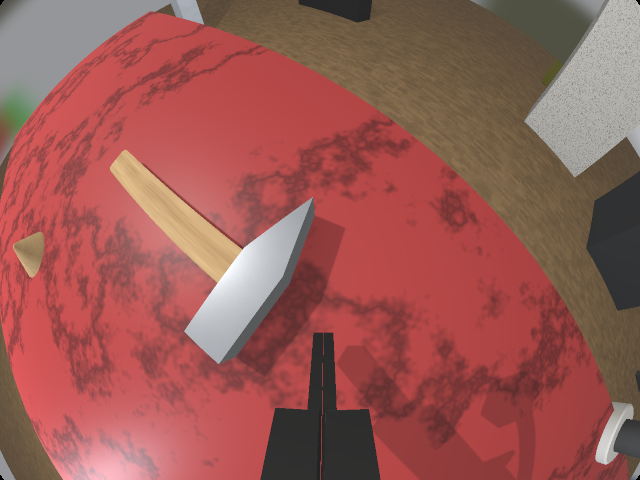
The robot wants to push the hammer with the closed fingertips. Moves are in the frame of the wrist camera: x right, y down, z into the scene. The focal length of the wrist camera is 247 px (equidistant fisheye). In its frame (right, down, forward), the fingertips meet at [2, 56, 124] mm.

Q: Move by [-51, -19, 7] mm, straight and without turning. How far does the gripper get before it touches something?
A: About 32 mm
